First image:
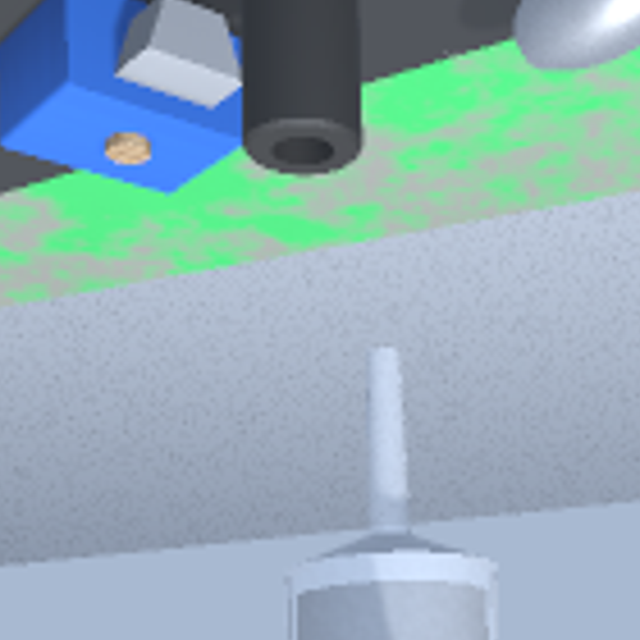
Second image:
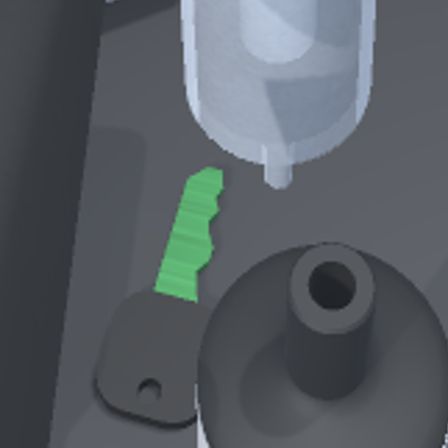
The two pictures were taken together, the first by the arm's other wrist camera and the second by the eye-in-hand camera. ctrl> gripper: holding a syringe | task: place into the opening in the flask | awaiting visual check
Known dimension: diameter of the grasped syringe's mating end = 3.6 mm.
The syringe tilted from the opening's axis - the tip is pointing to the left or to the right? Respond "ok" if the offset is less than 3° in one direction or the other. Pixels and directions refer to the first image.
ok
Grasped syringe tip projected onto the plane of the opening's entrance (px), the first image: (378, 171)
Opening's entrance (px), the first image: (303, 151)
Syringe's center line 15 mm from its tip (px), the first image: (389, 531)
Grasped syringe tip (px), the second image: (278, 175)
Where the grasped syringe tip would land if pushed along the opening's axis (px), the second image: (276, 247)
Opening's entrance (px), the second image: (332, 285)
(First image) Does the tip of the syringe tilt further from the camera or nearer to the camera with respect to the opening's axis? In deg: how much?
0°
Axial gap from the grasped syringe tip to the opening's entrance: 15.3 mm
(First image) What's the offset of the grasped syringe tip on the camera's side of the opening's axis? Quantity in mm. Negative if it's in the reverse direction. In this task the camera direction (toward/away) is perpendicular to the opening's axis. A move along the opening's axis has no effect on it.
-3.8
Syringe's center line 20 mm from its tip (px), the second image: (278, 67)
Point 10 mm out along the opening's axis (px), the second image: (335, 239)
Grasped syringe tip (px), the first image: (382, 353)
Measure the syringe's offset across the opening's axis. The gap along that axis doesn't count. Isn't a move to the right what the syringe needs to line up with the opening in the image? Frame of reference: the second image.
Yes
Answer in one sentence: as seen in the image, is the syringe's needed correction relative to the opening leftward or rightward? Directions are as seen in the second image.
Its needed correction is rightward.
